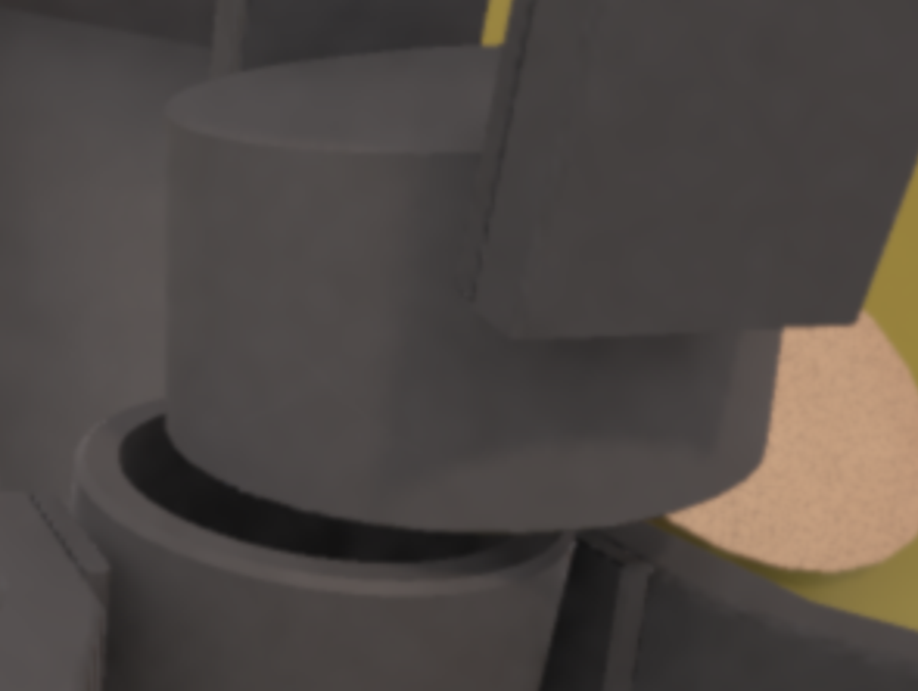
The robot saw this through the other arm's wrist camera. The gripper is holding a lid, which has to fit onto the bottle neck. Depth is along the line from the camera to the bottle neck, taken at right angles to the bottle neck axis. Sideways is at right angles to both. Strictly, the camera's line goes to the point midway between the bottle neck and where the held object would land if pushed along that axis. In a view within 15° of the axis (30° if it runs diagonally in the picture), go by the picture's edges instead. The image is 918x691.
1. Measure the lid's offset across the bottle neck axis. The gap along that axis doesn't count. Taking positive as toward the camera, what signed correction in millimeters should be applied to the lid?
+4.6 mm

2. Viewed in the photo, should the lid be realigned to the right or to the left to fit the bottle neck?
Left

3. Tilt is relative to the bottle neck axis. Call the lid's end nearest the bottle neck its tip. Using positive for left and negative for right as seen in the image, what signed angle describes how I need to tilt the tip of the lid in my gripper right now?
7°
